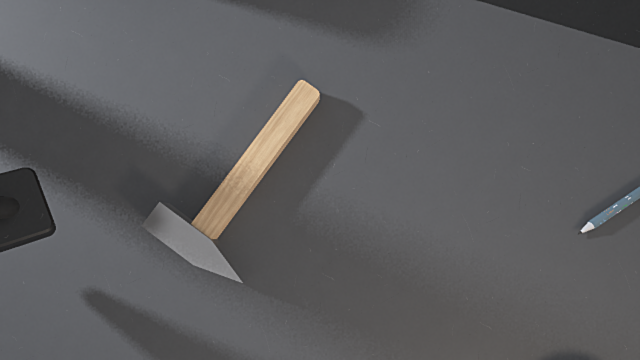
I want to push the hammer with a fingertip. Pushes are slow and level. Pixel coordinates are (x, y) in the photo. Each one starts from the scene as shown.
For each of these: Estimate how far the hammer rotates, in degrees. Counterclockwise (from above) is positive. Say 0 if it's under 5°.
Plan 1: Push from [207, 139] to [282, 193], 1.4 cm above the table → -33
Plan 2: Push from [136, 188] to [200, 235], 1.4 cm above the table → 0
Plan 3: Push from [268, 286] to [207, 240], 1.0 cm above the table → -16
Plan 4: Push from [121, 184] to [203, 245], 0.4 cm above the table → 15
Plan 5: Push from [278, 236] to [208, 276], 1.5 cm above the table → -29
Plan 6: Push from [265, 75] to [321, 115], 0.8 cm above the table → -15
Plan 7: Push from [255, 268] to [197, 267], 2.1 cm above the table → -31
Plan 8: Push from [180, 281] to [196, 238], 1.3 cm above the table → 0
